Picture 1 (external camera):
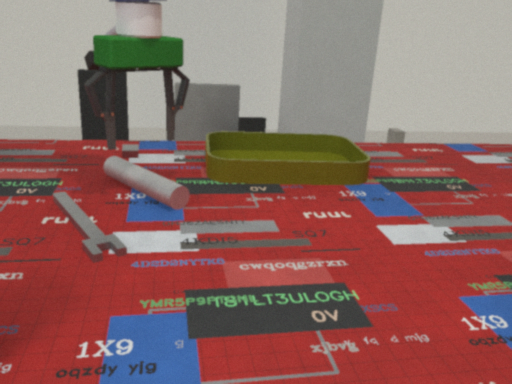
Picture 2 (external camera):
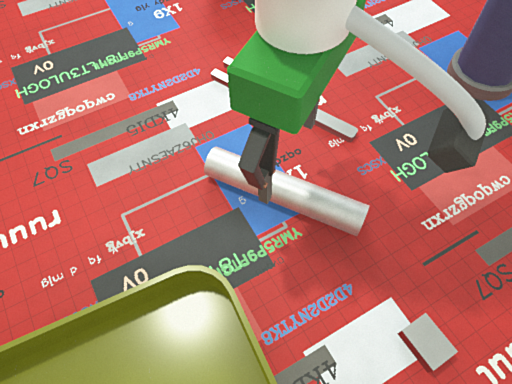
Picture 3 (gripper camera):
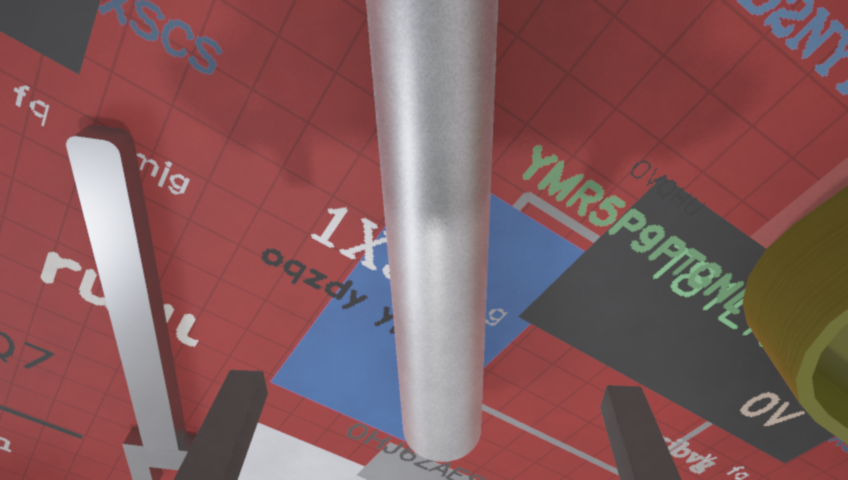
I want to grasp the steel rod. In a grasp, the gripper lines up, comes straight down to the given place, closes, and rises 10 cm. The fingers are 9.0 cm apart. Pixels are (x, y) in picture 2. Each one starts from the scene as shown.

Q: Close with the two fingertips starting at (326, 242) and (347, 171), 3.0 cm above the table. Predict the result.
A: It slips out of the fingers as they lift.

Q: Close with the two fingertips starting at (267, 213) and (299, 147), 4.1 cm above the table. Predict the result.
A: The fingers miss it, and close on air.

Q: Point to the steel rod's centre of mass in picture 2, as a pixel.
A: (283, 189)

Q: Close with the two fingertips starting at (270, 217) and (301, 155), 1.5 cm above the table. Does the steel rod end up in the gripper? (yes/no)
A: yes

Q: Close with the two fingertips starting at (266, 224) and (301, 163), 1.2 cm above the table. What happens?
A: It's held firmly, and lifts cleanly.
